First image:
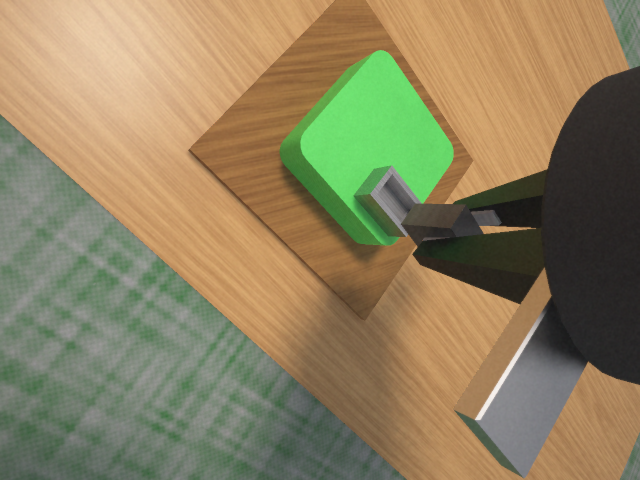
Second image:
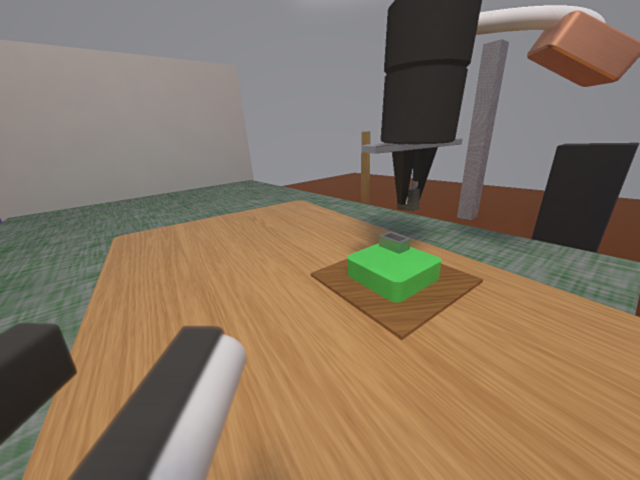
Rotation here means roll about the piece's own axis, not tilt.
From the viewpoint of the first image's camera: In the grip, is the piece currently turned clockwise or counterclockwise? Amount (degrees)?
counterclockwise, 5 degrees

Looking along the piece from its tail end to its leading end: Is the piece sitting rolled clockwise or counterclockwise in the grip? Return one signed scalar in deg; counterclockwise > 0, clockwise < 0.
5

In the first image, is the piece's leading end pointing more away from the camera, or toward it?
away

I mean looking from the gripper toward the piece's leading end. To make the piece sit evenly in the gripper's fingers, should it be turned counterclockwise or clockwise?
clockwise

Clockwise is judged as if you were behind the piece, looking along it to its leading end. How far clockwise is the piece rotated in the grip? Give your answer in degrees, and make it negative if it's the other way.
-5
